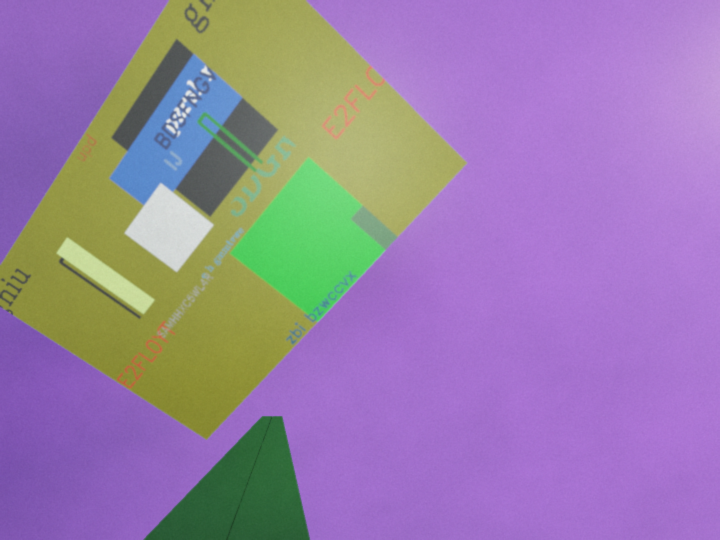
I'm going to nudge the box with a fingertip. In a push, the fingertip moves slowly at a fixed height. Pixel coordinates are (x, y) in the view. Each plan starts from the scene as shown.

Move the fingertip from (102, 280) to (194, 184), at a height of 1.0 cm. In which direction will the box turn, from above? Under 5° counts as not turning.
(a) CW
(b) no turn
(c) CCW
a

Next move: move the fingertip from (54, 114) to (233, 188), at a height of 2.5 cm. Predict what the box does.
It slides along with almost no turn.
